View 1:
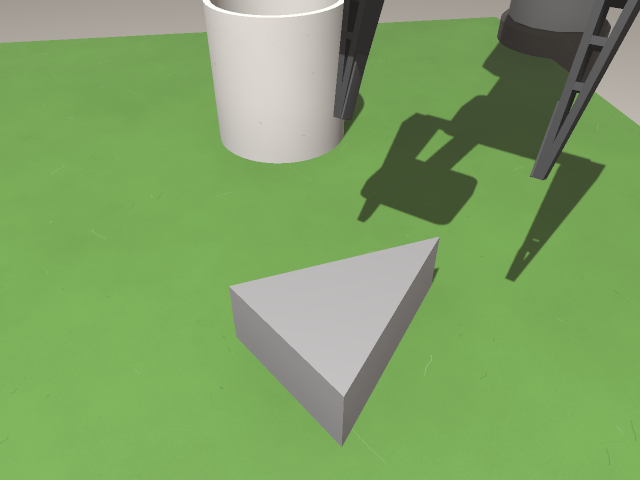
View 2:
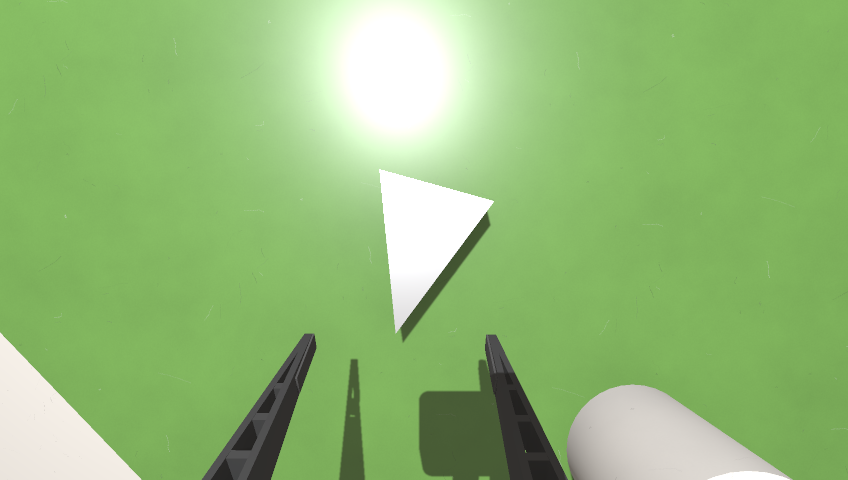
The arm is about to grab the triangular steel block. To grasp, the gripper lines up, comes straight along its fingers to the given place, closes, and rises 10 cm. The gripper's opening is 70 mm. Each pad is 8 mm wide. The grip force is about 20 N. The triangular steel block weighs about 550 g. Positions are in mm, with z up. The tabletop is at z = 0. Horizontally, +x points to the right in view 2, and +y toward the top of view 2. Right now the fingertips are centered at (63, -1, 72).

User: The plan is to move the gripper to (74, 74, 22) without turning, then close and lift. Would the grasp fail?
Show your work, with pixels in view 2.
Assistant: Open fingertips: (362, 176) and (492, 177)
Their height above the table: 22 mm
Way in: clear.
The fingers overlap it by 8 mm from their tips.
They meet a corner or a slope.
That's too steep for friction to hold.
Answer: Yes.

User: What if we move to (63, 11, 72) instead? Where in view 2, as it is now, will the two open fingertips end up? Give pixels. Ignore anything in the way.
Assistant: (315, 313) and (485, 314)

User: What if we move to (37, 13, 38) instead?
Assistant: (282, 292) and (421, 293)

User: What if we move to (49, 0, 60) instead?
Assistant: (290, 331) and (448, 332)

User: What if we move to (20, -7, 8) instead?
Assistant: (273, 318) and (394, 319)

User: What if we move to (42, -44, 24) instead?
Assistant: (303, 394) and (432, 395)

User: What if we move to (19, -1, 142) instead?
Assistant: (35, 429) and (340, 431)

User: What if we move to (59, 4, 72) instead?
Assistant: (306, 328) and (476, 329)

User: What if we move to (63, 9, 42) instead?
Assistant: (333, 302) and (475, 302)
